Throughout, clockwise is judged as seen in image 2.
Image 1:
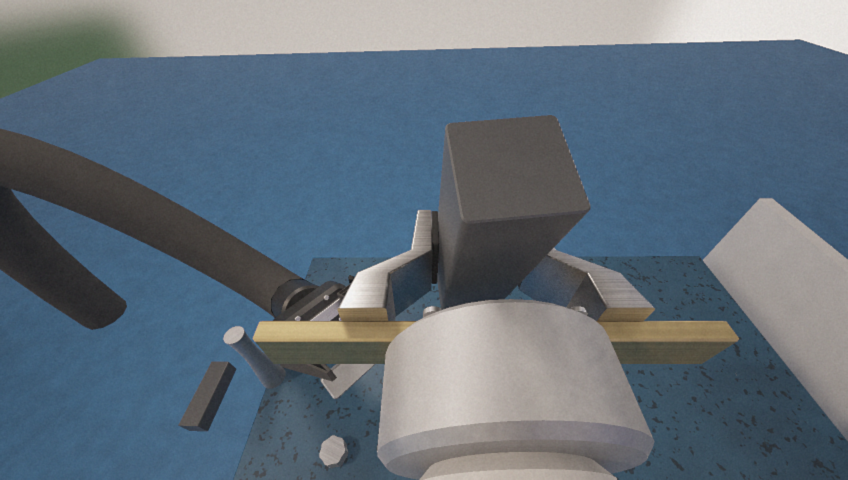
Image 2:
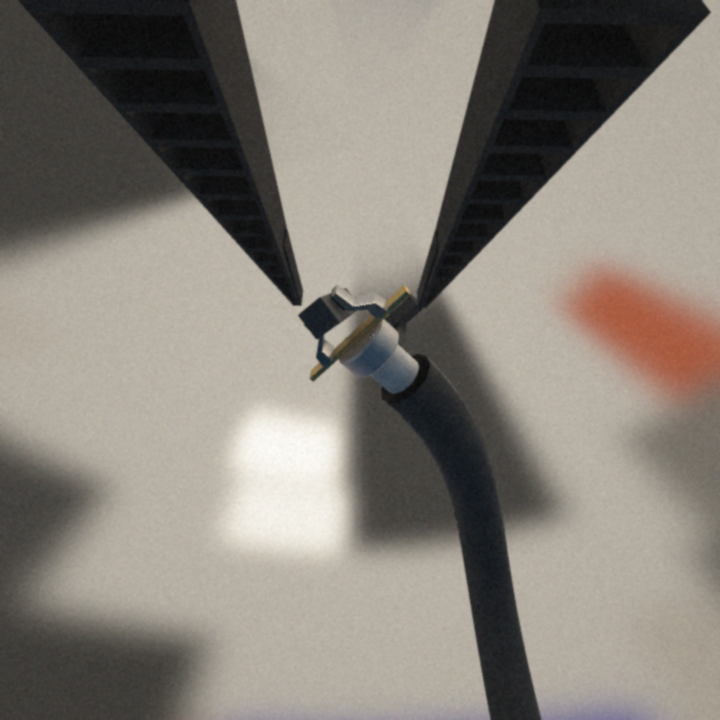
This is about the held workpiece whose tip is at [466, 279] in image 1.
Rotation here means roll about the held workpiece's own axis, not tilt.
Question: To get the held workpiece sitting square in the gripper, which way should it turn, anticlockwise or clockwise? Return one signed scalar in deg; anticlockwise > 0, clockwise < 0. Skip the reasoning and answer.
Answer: 6
